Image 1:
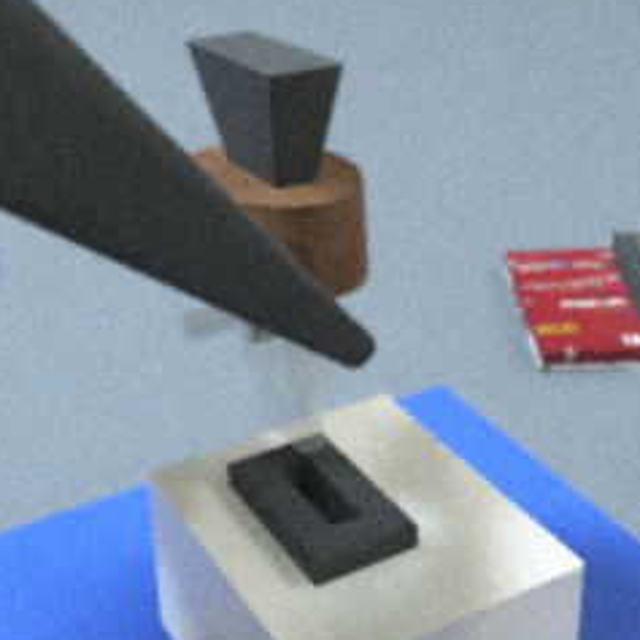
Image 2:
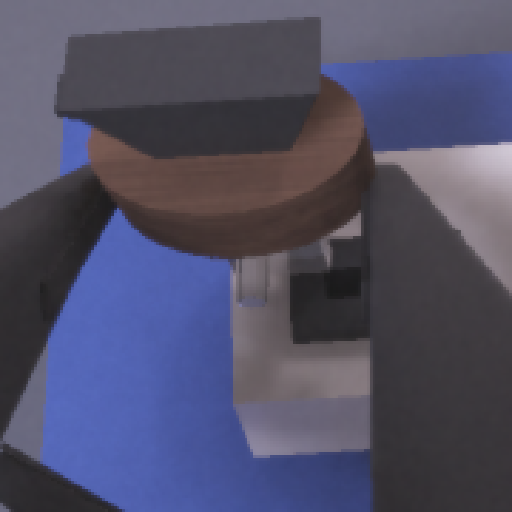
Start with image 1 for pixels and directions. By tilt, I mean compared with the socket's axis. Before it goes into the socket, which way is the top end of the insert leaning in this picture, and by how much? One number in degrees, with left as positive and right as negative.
2°
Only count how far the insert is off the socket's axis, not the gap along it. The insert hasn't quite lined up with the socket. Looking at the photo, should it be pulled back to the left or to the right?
It should be pulled back to the right.
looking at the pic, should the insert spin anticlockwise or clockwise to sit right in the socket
anticlockwise
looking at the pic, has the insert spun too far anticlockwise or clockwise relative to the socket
clockwise
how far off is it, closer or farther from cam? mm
farther, 13 mm
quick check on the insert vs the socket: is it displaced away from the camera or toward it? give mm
away from the camera, 13 mm
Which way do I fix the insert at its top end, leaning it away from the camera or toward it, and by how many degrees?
Toward the camera, 5°
